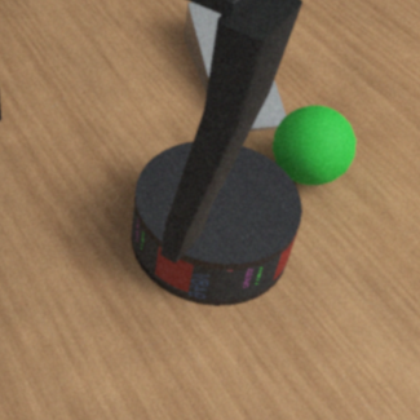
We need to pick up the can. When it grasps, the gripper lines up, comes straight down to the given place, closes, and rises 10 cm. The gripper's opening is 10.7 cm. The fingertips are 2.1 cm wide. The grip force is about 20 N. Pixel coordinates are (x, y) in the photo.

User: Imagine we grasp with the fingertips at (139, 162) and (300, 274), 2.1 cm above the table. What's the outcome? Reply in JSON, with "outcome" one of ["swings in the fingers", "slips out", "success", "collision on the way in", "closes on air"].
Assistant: {"outcome": "success"}
